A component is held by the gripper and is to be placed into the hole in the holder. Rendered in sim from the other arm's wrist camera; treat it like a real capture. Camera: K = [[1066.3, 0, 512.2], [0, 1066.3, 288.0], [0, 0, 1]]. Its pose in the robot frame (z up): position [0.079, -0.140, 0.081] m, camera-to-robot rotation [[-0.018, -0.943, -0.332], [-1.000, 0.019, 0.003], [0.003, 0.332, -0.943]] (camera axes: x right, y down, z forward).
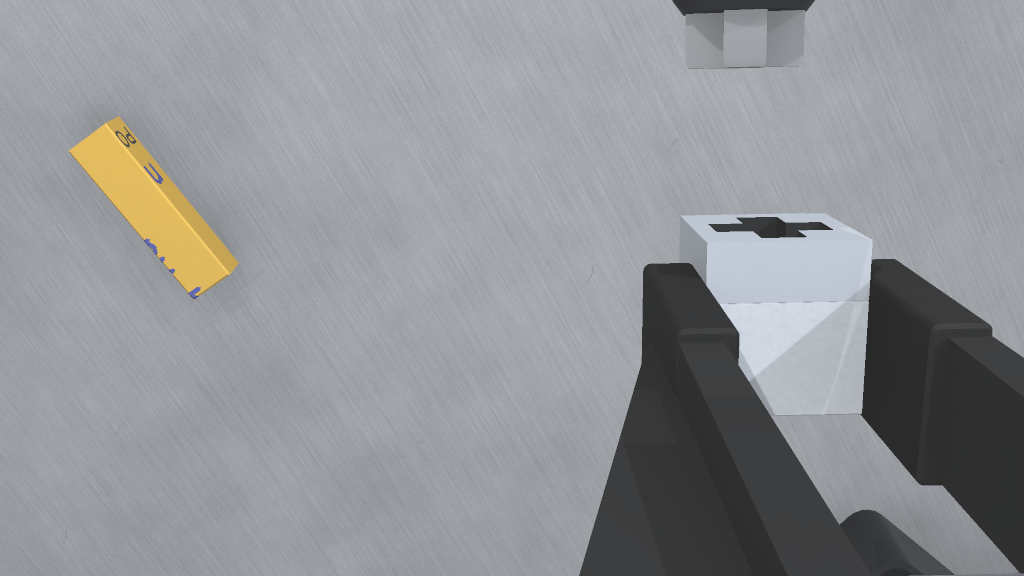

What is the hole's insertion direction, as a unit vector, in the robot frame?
[-0.99, 0.00, 0.10]
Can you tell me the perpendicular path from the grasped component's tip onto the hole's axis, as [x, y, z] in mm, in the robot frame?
[0.0, -4.4, -0.2]
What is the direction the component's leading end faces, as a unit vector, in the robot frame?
[-0.99, 0.00, 0.15]
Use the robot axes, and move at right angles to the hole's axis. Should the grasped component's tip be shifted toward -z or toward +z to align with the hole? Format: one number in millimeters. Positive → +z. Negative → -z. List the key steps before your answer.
Move to the right ≈ 4.3 mm, along [0.02, -0.98, 0.22]
Move away from the viewer ≈ 1.2 mm, along [-0.10, -0.22, -0.97]
z: 4.3 × 0.22 + 1.2 × -0.97 = -0.2 mm
=> -0.2
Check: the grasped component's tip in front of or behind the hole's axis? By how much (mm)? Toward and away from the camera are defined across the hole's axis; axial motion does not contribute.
in front, 1.2 mm
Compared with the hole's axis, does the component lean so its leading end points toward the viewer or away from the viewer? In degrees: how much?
toward, 3°
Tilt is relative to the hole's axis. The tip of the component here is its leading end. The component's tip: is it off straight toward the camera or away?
Toward, by 3°.
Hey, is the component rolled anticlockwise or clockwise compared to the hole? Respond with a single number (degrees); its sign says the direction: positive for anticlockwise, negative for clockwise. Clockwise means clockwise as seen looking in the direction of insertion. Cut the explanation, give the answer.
-11
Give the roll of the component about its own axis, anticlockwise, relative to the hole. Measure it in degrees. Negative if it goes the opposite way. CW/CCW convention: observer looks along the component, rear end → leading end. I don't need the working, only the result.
-11
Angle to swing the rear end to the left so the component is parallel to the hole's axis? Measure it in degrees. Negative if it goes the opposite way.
-1
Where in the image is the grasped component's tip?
[743, 67]
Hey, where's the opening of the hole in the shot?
[769, 226]
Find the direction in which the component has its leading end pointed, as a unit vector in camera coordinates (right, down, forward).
[0.02, 0.98, 0.19]
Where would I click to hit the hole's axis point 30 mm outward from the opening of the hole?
[778, 4]
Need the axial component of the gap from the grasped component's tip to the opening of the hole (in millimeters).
21.8 mm
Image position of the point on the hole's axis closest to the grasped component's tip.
[775, 66]
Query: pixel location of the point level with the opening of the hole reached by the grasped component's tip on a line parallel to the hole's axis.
[738, 227]
